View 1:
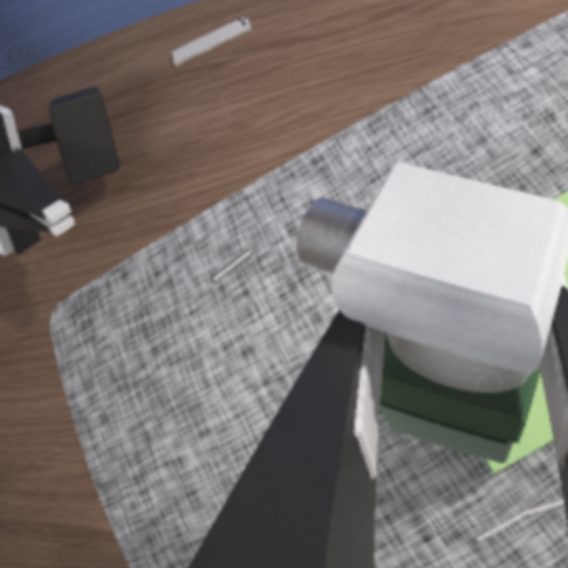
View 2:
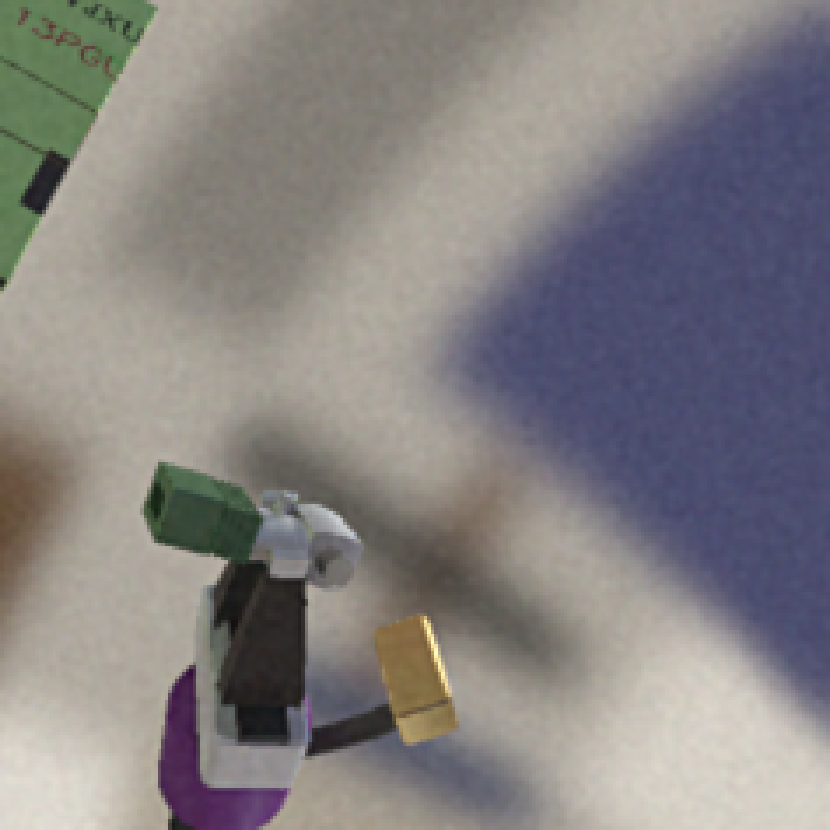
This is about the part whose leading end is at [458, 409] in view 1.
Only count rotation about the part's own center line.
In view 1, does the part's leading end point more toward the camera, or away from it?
Away
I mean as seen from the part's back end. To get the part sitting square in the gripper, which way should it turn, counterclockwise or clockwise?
Counterclockwise
